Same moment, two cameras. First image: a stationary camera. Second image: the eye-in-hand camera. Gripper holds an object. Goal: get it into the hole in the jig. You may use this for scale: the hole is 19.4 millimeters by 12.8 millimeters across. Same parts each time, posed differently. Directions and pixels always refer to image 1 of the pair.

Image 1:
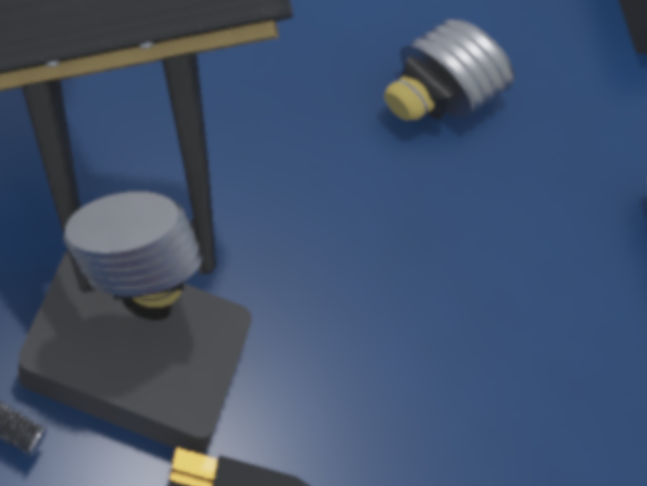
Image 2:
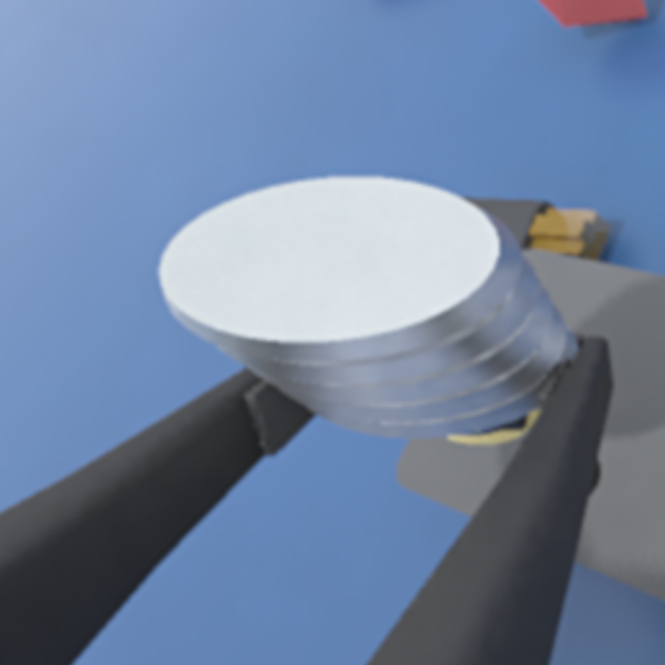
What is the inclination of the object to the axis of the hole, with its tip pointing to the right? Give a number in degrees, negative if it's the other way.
19
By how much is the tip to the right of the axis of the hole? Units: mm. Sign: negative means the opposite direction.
3.9
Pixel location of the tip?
[159, 294]
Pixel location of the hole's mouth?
[146, 303]

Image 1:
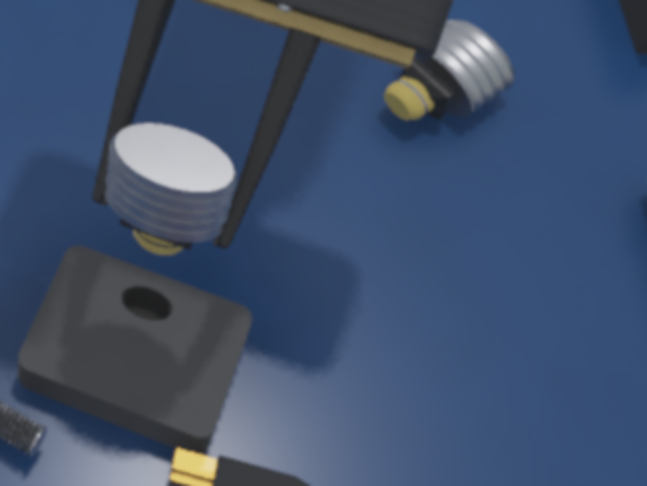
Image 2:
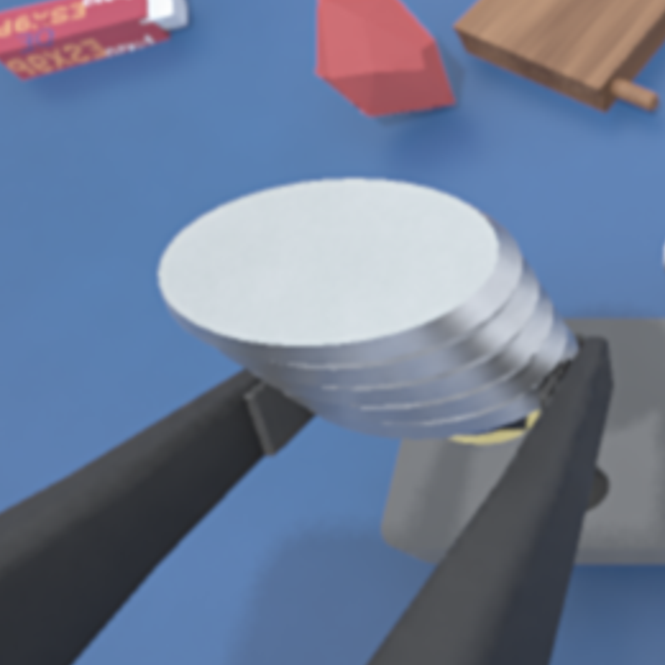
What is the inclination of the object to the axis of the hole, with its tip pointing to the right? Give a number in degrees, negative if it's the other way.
0
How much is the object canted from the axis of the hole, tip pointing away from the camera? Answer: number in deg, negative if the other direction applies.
0
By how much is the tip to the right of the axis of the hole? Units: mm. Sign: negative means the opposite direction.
0.0
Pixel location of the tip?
[158, 241]
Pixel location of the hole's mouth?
[146, 303]

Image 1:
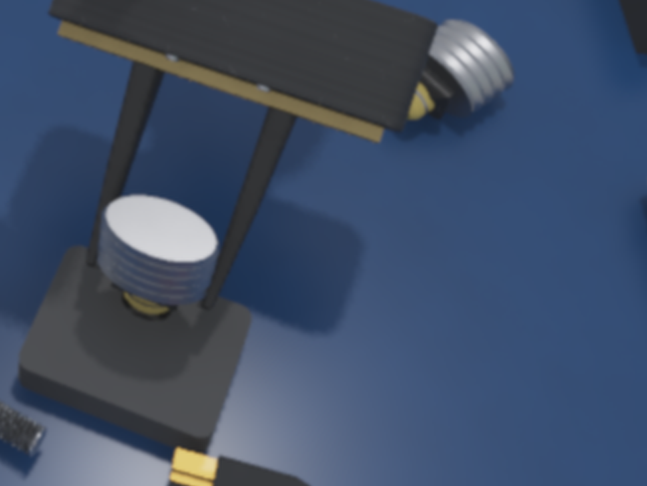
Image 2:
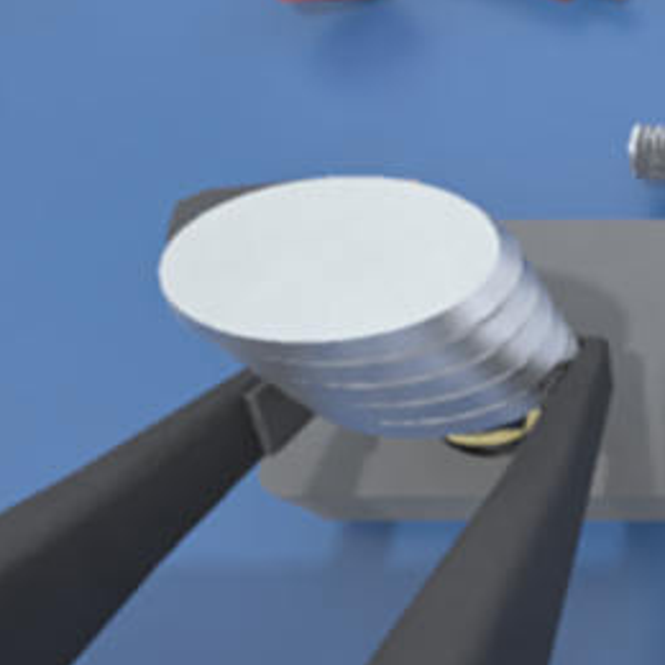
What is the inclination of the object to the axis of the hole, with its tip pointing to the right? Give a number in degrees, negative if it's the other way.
0
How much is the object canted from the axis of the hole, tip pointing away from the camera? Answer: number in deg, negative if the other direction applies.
0
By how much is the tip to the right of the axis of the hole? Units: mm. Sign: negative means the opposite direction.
0.0
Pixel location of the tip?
[147, 300]
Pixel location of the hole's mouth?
[146, 303]

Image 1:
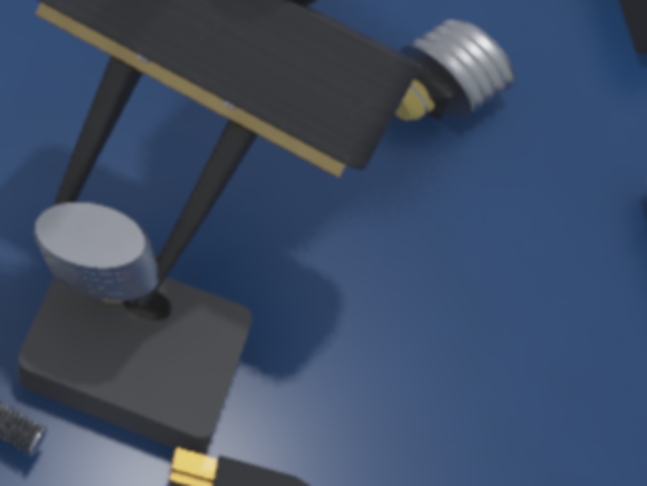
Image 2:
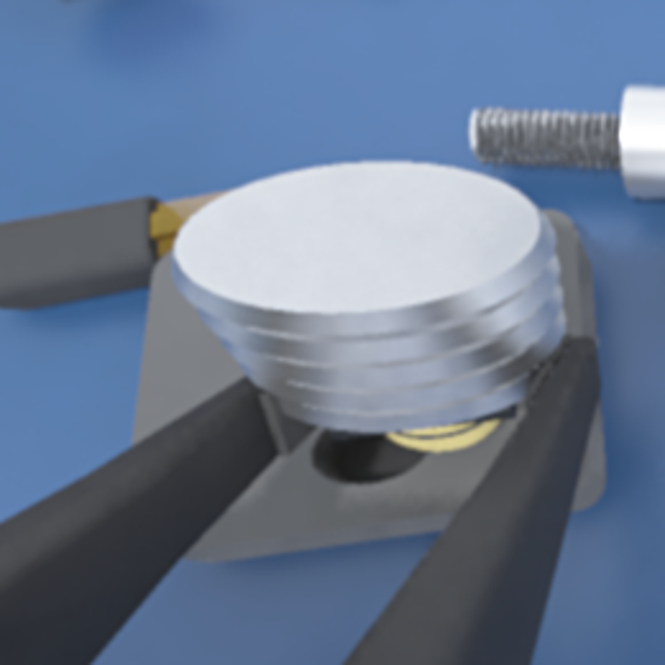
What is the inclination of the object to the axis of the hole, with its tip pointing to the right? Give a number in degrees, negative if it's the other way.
11
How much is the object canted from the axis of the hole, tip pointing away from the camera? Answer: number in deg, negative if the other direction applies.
9
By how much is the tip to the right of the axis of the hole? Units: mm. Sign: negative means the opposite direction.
-13.7
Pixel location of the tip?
[112, 289]
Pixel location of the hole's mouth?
[146, 303]

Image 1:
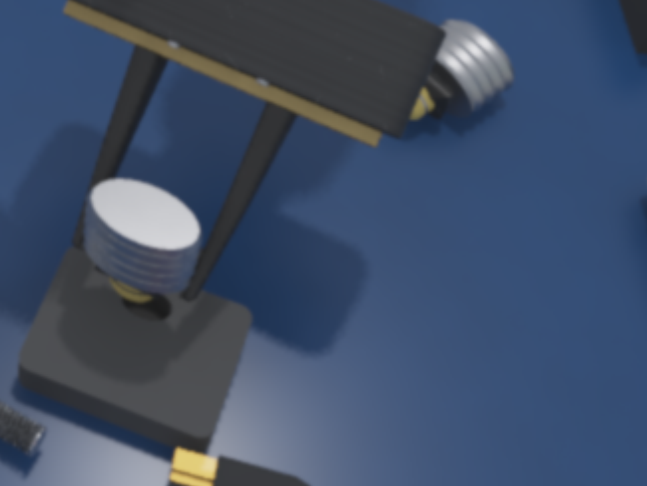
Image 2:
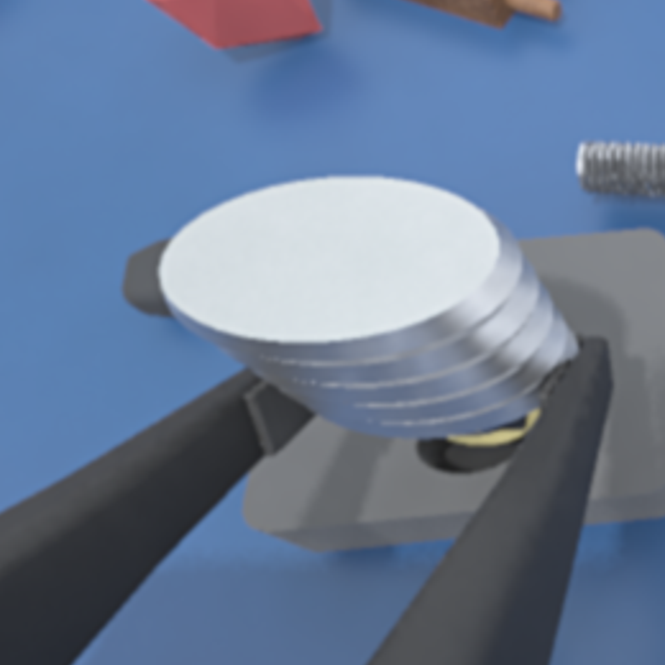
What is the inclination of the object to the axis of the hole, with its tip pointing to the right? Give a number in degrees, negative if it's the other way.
0
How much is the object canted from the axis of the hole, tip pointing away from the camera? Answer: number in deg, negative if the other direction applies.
0
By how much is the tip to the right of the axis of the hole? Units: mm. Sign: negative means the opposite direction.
-6.2
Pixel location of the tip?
[132, 287]
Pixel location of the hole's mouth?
[146, 303]

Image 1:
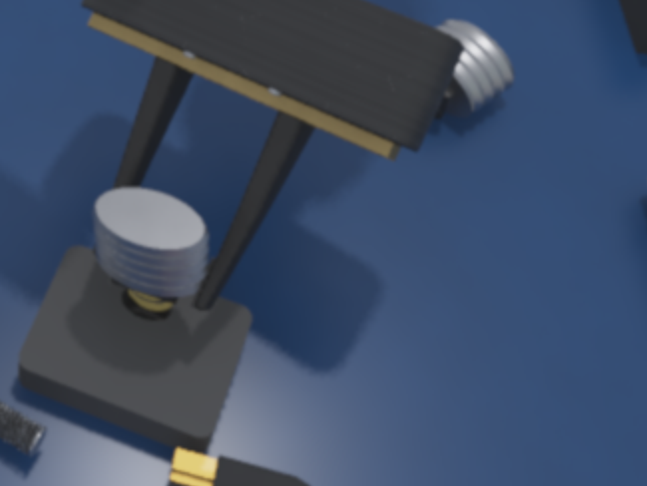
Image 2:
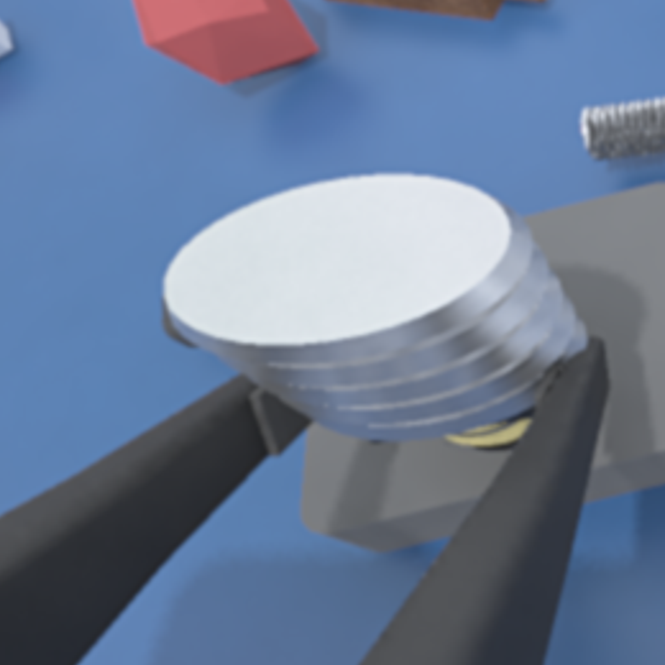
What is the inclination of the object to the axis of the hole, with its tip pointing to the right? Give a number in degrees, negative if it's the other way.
7
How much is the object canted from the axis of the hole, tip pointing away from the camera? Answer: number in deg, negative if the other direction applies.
-2
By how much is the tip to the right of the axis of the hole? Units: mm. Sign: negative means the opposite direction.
1.8
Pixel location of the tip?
[152, 297]
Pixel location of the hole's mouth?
[146, 303]
